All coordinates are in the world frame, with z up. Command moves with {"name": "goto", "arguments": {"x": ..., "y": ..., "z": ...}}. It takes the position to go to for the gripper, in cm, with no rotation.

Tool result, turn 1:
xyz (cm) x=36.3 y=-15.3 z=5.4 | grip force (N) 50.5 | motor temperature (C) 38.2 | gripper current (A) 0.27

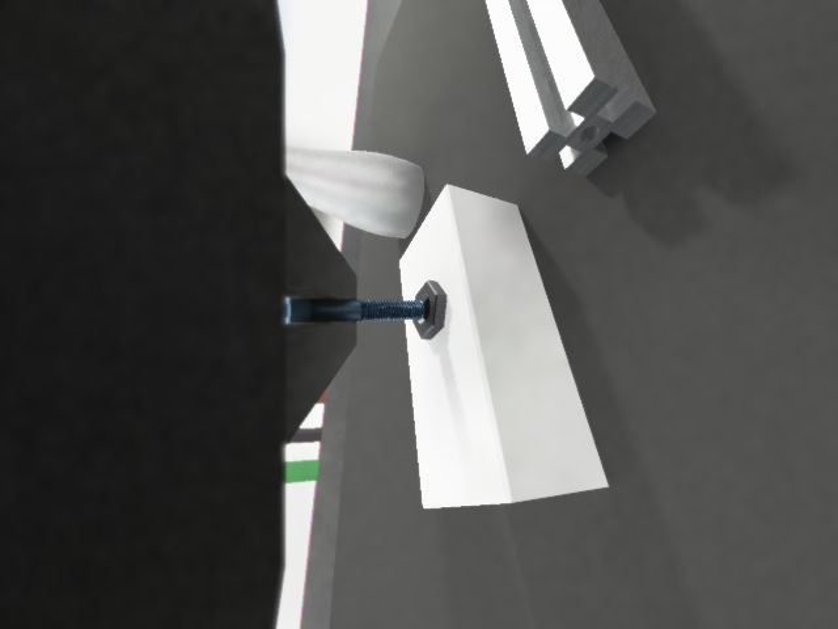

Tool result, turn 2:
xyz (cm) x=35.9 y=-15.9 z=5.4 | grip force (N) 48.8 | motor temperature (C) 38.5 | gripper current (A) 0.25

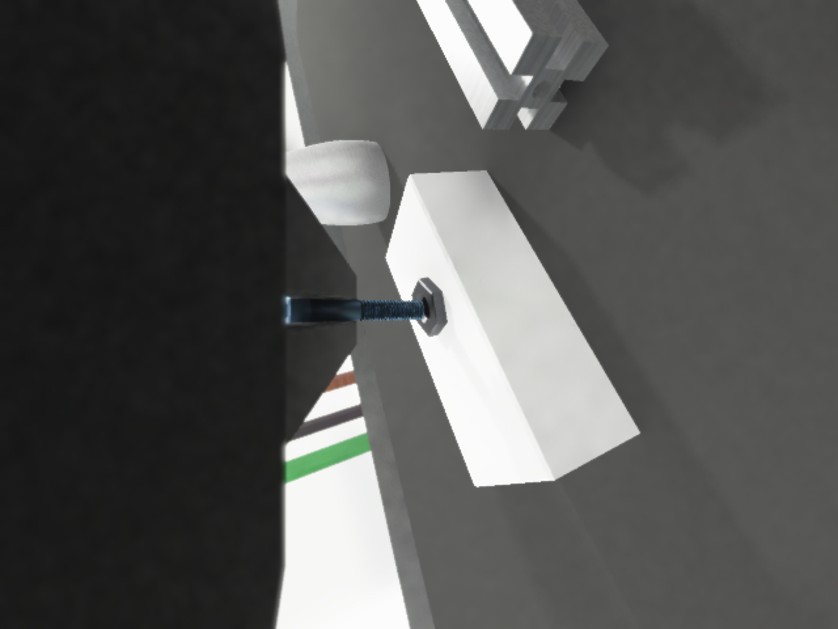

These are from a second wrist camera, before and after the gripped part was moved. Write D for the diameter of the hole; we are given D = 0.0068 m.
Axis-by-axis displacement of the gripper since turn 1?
x=-0.4 y=-0.6 z=0.0

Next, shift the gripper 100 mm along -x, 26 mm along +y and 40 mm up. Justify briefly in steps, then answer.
Now at x=35.9 y=-15.9 z=5.4
Move by x=-10.0 y=2.6 z=4.0
x: 35.9 - 10.0 = 25.9
y: -15.9 + 2.6 = -13.3
z: 5.4 + 4.0 = 9.4
Answer: {"name": "goto", "arguments": {"x": 25.9, "y": -13.3, "z": 9.4}}
